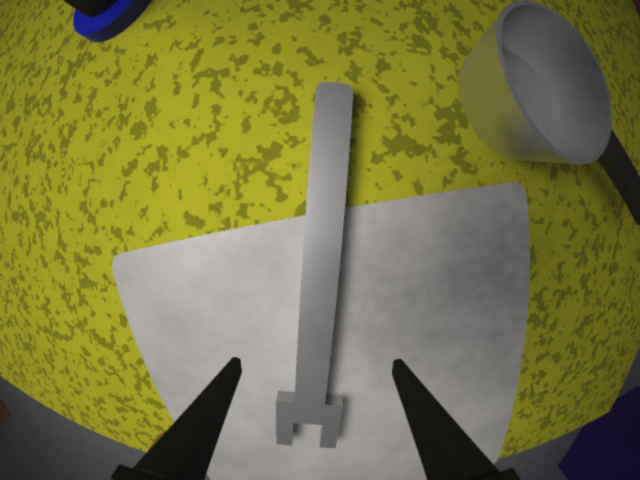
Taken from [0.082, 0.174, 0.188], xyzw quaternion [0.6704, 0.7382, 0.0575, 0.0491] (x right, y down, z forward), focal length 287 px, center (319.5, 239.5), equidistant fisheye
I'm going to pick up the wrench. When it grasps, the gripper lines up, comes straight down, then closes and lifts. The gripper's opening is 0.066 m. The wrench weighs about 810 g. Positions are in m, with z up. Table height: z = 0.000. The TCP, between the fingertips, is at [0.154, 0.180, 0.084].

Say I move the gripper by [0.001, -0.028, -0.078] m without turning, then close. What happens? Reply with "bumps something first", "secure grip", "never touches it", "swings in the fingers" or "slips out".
bumps something first
